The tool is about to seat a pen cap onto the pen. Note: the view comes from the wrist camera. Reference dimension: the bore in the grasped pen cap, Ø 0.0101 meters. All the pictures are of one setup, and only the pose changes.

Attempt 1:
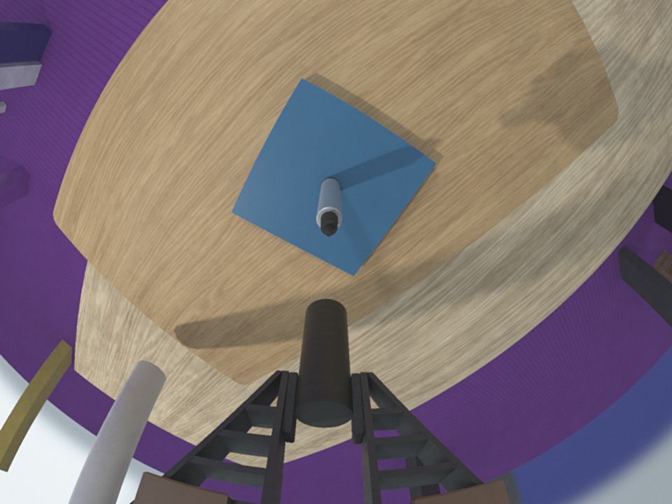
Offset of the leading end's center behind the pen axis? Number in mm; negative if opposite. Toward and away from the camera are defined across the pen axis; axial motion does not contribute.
0.0
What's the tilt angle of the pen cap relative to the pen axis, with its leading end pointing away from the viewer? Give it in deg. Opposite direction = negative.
0
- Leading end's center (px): [326, 314]

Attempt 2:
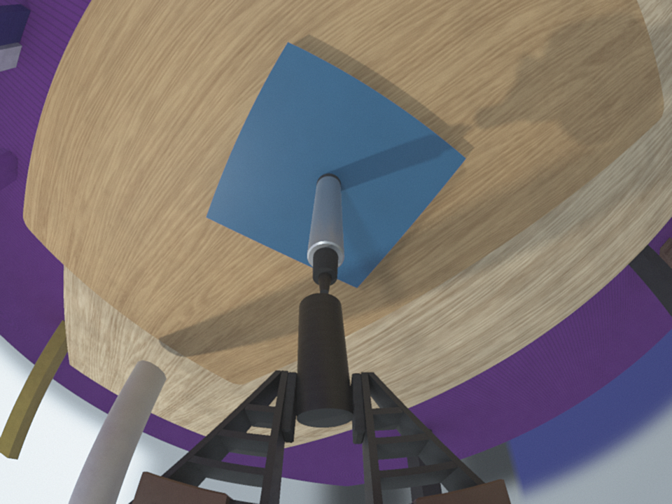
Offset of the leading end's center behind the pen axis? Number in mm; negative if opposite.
-2.7
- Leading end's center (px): [320, 307]

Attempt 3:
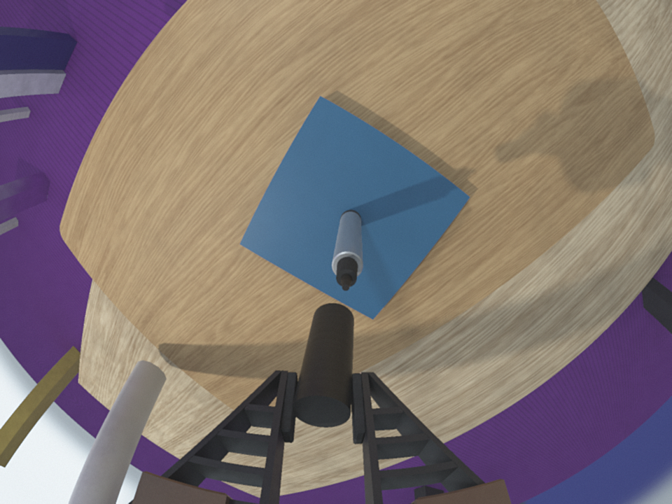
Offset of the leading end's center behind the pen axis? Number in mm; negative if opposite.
-3.6
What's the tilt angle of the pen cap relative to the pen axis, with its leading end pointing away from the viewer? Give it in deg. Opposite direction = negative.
0
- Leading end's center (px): [333, 319]

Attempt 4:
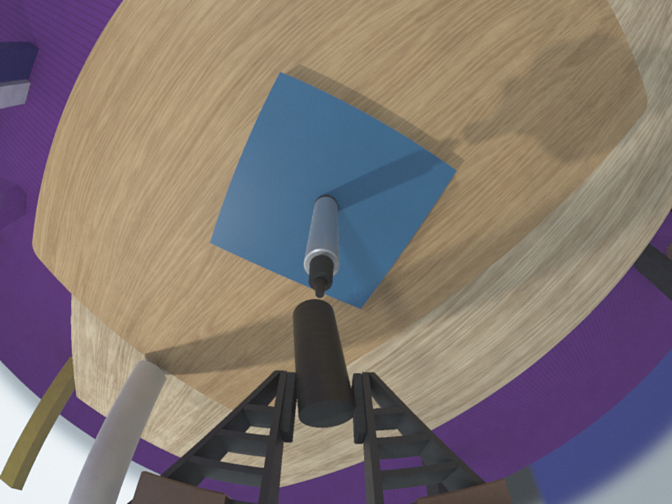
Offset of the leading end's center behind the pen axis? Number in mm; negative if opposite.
-0.1
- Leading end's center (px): [313, 314]

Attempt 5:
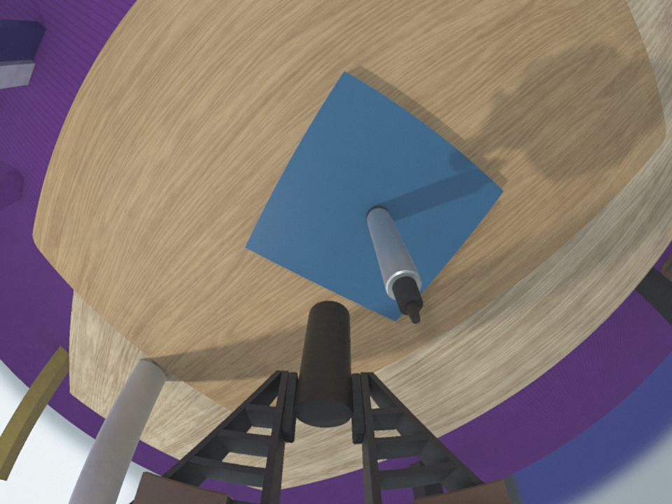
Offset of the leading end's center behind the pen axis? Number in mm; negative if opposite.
-8.8
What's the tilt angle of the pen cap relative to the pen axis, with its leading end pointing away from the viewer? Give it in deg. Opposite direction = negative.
+2
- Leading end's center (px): [329, 316]

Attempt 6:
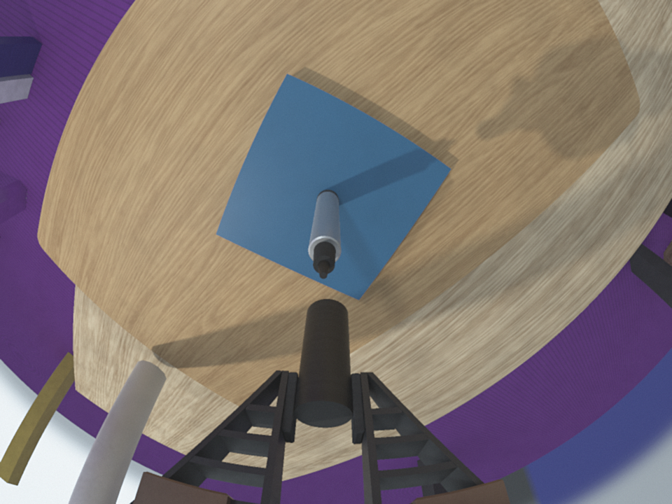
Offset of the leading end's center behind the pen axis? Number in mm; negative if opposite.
-0.4
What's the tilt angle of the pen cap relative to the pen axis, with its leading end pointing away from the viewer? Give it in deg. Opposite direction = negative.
0
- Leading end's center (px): [327, 314]

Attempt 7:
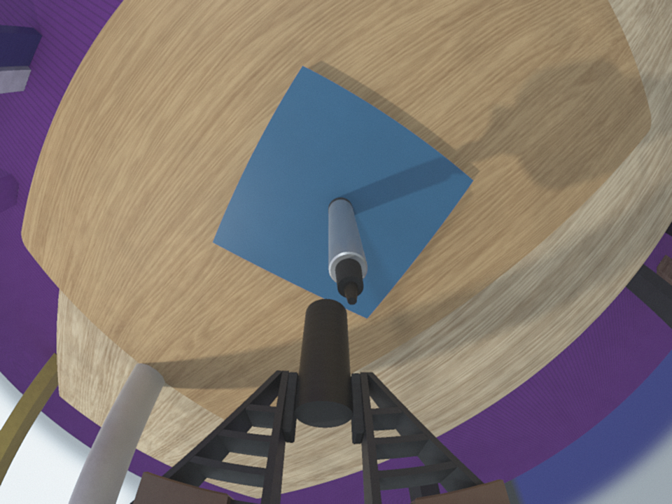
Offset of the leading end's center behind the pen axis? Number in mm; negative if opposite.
+2.9
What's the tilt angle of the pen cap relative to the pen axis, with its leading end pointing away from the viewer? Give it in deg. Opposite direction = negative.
-2
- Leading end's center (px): [326, 314]

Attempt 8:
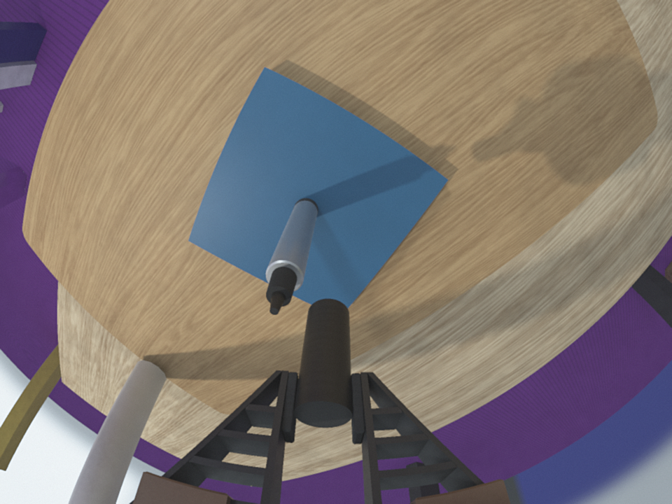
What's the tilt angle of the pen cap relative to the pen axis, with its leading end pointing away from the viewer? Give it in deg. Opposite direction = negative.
0
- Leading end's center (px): [328, 314]
